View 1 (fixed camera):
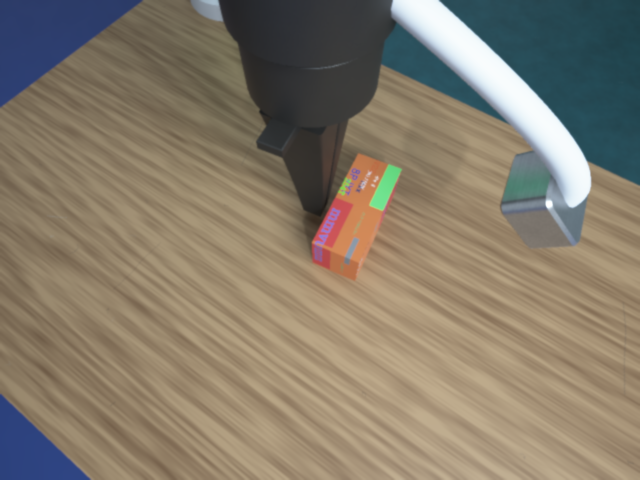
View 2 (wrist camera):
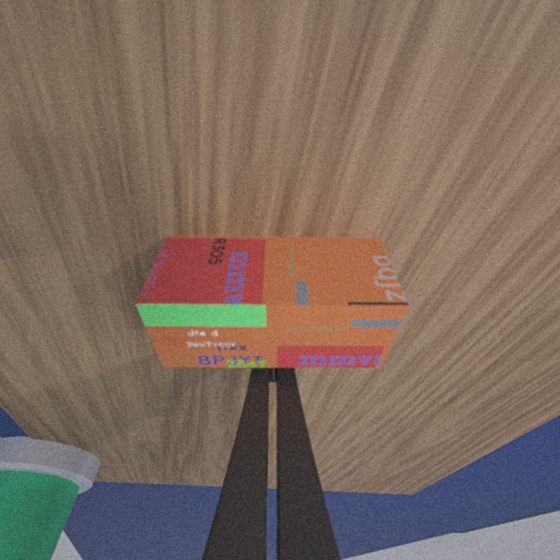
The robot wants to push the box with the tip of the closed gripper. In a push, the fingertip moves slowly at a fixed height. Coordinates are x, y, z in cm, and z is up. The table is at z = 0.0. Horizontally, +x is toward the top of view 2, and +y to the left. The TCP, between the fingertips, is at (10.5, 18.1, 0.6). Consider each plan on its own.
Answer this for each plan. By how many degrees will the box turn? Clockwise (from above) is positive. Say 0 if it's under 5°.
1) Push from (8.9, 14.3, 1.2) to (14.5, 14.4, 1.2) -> -36
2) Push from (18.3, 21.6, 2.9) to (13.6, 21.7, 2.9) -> -29
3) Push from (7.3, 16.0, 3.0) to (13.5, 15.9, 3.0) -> -25
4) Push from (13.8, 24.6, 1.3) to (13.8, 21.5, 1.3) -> 0
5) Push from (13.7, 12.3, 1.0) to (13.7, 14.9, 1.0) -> 0
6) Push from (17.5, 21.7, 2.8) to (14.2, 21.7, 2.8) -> -22
